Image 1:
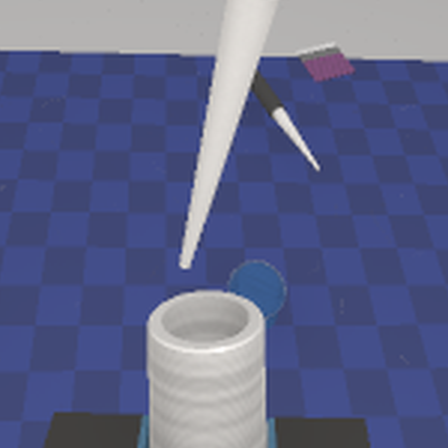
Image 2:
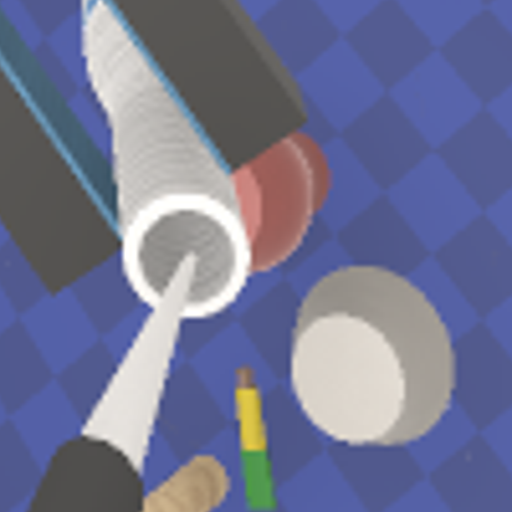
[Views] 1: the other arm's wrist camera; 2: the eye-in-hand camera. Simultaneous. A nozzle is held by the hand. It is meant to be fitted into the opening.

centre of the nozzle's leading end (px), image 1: (184,265)
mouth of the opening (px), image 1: (205,318)
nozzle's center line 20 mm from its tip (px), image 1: (217,138)
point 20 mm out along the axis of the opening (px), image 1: (203,180)
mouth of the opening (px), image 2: (187,257)
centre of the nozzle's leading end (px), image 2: (191,258)
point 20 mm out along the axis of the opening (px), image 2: (201,342)
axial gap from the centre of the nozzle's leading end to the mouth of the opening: 9.4 mm
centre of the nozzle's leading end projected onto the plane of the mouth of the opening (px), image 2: (184,221)
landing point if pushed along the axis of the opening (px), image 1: (185,333)
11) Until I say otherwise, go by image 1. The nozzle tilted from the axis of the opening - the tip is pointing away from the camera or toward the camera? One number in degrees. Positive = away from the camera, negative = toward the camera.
11
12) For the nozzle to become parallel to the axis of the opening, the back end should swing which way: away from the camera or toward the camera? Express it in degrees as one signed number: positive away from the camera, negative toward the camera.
11
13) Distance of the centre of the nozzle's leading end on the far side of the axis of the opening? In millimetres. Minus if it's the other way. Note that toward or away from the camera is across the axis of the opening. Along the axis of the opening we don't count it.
-4.0
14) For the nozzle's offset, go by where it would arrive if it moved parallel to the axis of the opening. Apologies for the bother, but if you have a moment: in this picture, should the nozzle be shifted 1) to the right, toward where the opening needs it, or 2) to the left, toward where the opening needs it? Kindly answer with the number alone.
1
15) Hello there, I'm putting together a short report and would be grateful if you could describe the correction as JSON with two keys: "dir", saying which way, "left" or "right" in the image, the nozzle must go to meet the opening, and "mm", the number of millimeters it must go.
{"dir": "right", "mm": 3.0}
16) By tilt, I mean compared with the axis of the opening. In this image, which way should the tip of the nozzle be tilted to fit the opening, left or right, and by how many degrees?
Right, 15 degrees
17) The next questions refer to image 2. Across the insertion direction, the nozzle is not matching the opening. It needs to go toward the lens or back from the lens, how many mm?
Back from the lens, 5.0 mm.
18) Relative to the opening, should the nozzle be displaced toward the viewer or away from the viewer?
Away from the viewer
